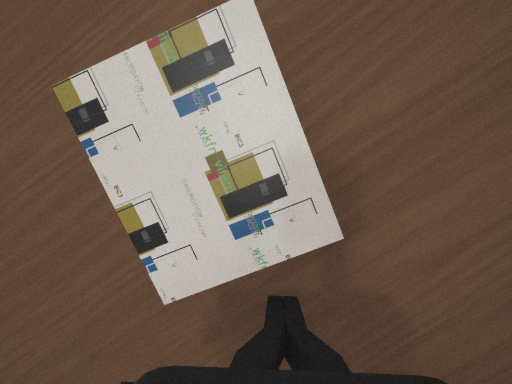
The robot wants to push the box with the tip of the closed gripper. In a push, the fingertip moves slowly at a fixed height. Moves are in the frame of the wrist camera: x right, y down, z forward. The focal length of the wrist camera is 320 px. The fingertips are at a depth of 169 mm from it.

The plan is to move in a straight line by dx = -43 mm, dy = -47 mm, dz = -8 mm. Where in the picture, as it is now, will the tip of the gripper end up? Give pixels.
[197, 222]

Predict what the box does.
It slides, and turns clockwise by about 20° (seen from above).
